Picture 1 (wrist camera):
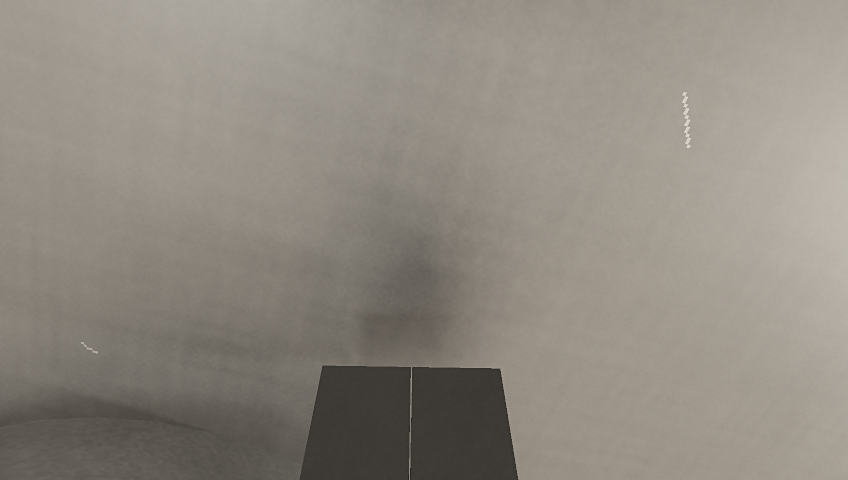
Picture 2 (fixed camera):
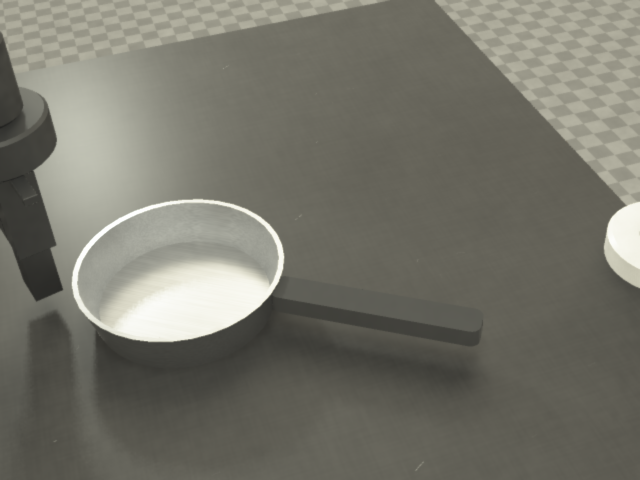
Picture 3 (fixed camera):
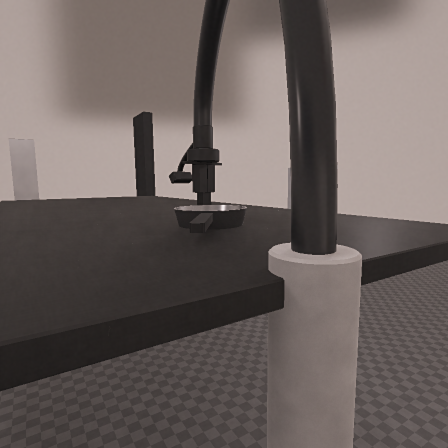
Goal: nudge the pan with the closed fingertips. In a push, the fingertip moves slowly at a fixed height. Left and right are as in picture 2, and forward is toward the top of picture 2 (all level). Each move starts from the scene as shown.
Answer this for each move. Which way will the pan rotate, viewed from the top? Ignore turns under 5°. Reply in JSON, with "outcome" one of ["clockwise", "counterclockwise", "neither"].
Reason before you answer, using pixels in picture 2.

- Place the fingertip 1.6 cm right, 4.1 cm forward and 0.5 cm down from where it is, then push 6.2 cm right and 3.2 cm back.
Center of mass: [198, 291]
Path: [76, 253] to [151, 278]
The line of the push goes through the center of mass.
That leaves almost no lever to turn it.
Answer: {"outcome": "neither"}

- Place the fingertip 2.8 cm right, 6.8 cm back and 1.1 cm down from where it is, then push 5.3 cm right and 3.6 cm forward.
Center of mass: [198, 291]
Path: [65, 363] to [149, 323]
Looking along the push, its line passes 0.1 cm left of the center of mass.
That leaves almost no lever to turn it.
Answer: {"outcome": "neither"}

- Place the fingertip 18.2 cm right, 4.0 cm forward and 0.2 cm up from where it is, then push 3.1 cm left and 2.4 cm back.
Center of mass: [198, 291]
Path: [290, 239] to [247, 262]
Looking along the push, its line passes 0.2 cm left of the center of mass.
That leaves almost no lever to turn it.
Answer: {"outcome": "neither"}

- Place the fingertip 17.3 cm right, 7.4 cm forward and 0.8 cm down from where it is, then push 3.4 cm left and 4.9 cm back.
Center of mass: [198, 291]
Path: [281, 221] to [234, 264]
The line of the push goes through the center of mass.
That leaves almost no lever to turn it.
Answer: {"outcome": "neither"}

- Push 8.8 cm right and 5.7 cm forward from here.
Center of mass: [198, 291]
Path: [43, 285] to [171, 231]
Looking along the push, its line passes 7.1 cm left of the center of mass.
Pushing on the left turns it clockwise.
Answer: {"outcome": "clockwise"}
